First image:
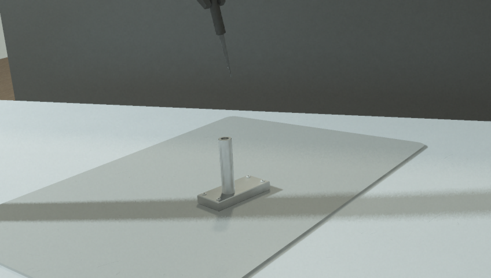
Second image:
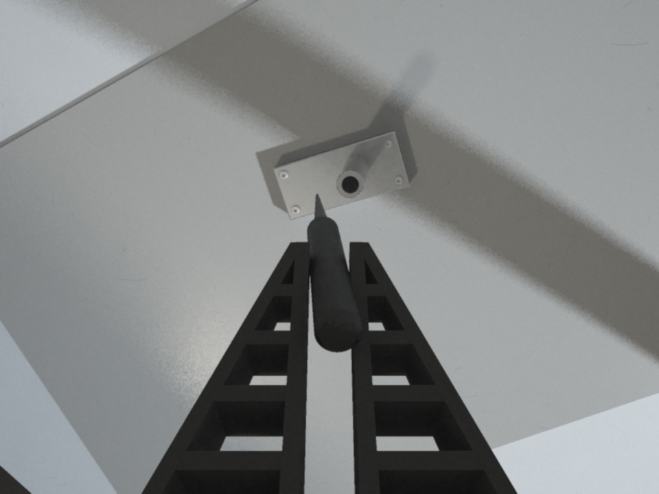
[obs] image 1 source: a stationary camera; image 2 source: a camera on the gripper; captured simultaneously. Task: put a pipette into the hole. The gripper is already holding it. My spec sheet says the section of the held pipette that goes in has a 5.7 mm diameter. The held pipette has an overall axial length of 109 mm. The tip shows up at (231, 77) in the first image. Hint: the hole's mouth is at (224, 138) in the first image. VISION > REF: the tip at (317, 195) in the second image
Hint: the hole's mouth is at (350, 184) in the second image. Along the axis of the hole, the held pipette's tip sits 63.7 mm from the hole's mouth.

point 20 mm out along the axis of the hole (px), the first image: (223, 119)
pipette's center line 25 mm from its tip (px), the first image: (225, 52)
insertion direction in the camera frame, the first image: [0.06, 0.95, 0.29]
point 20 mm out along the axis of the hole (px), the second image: (347, 192)
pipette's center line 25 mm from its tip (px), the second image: (320, 213)
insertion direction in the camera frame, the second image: [0.10, -0.29, 0.95]
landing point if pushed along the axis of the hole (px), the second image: (333, 168)
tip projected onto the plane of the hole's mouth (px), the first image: (235, 138)
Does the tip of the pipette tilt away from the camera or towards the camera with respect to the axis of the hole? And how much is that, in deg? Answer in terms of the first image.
1 deg away
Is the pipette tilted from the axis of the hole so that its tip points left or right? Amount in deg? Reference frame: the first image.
10 deg right
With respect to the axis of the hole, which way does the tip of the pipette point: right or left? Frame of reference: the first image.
right
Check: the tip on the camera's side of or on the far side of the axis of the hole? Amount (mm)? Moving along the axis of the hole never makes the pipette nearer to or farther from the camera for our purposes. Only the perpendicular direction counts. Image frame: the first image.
3.7 mm to the camera's side
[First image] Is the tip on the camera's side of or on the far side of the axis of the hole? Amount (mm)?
3.7 mm to the camera's side
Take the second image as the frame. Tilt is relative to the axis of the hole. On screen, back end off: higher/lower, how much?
Lower, 3°
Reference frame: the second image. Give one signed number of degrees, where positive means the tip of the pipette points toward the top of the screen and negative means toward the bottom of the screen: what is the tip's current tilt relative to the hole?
3
